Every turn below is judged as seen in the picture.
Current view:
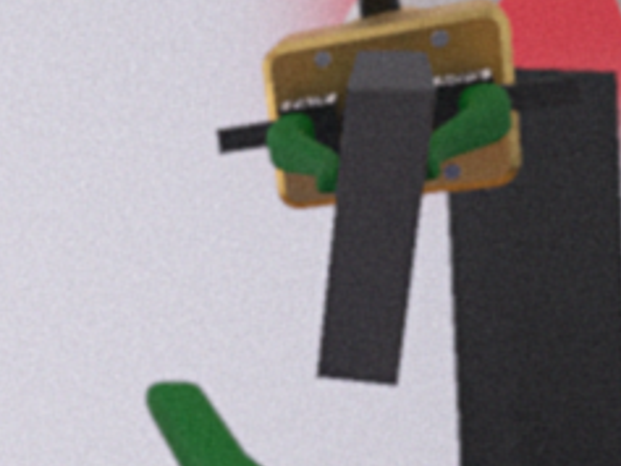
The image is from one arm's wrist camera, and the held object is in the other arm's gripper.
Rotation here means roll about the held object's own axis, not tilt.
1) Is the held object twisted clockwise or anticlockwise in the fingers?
Clockwise
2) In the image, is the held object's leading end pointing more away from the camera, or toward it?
Toward
